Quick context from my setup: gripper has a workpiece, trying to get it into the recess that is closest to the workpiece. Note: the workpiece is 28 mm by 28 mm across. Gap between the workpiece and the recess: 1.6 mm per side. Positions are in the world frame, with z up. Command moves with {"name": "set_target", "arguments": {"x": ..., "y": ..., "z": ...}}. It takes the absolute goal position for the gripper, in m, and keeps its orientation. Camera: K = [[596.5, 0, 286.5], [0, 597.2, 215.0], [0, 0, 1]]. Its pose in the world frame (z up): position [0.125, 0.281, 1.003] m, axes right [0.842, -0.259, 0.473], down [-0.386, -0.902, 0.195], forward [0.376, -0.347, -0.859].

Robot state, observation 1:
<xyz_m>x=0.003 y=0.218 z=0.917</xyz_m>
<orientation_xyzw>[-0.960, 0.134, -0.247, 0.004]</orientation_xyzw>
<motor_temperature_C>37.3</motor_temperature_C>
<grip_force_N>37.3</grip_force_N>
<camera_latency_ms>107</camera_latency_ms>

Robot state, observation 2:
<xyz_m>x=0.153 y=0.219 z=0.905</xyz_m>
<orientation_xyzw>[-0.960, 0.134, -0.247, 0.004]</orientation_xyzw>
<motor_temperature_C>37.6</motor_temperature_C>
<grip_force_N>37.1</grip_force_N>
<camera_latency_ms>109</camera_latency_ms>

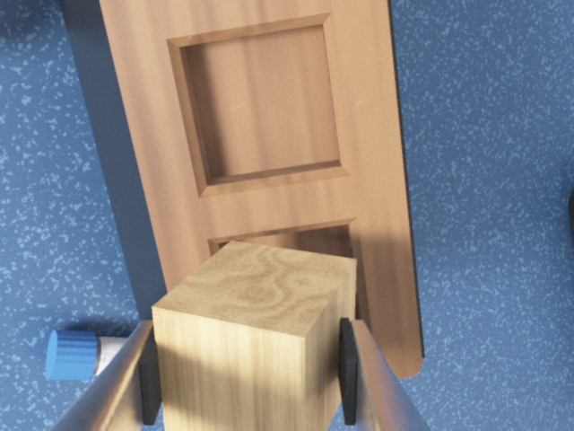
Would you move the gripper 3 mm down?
{"name": "set_target", "arguments": {"x": 0.153, "y": 0.219, "z": 0.902}}
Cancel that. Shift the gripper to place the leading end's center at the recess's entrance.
{"name": "set_target", "arguments": {"x": 0.158, "y": 0.215, "z": 0.894}}
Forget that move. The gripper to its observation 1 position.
{"name": "set_target", "arguments": {"x": 0.003, "y": 0.218, "z": 0.917}}
